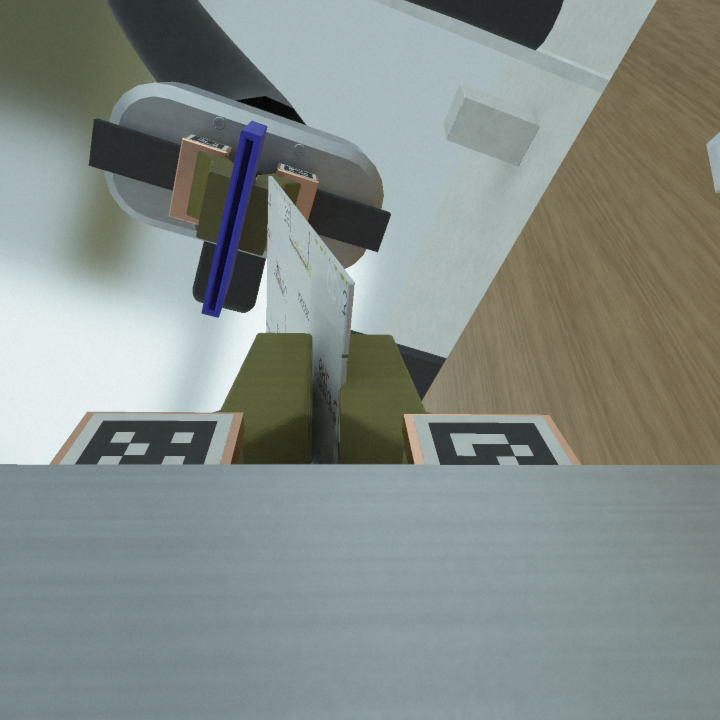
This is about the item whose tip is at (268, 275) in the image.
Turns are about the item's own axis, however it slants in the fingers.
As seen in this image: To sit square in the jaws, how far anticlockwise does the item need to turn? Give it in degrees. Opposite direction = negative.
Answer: 3.0
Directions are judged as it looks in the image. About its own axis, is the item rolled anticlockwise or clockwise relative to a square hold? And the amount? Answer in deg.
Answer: Clockwise, 3.0 deg
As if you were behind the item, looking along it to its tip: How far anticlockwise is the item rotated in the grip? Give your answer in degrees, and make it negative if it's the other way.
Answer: -3.0
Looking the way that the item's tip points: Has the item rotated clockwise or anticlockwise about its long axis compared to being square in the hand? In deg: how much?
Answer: Clockwise, 3.0 deg
